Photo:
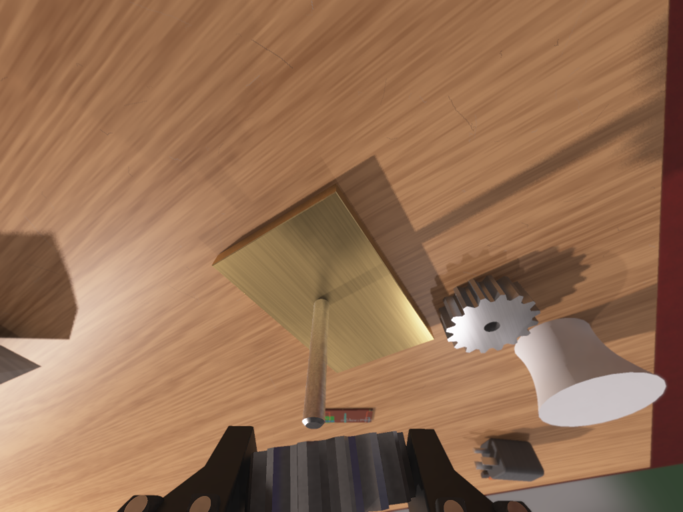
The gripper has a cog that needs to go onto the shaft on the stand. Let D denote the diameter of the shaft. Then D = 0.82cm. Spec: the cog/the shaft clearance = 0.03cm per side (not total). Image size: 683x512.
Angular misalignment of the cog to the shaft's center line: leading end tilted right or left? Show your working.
Leading end at (328, 444)
10 mm back along its center line: (331, 483)
If it were straight, that would be at (327, 482)
The difference has a component of 4.2 px right
At about 3.26 px/mm, that's 4.2 / 3.26 = 1.3 mm
Its back end leans asin(1.3 / 10) = 7° that way, so its leading end points left
=> Left
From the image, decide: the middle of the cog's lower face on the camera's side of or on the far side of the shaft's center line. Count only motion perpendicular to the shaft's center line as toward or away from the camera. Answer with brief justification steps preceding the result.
Leading end at (328, 444), shaft at (313, 425)
Gap along the axis ≈ 7.4 mm
Pushed straight on, it lands at (328, 420)
Its miss has a component of 5.6 px towards the camera
Scale that way ≈ 1.22 px/mm
Offset = 5.6 / 1.22 = 4.6 mm
=> Camera's side
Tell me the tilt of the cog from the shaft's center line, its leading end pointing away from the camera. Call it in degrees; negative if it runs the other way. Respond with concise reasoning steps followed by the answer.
Leading end at (328, 444)
10 mm back along its center line: (331, 483)
If it were straight, that would be at (327, 482)
The difference has a component of 2.6 px away from the camera
At about 1.0 px/mm, that's 2.6 / 1.0 = 2.6 mm
Its back end leans asin(2.6 / 10) = 15° that way, so its leading end points towards the camera
=> -15
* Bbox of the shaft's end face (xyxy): [305, 422, 321, 429]
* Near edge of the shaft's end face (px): (313, 422)
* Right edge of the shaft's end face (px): (321, 425)
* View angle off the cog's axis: 87°
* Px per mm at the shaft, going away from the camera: 1.2
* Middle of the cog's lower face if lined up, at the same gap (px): (311, 449)
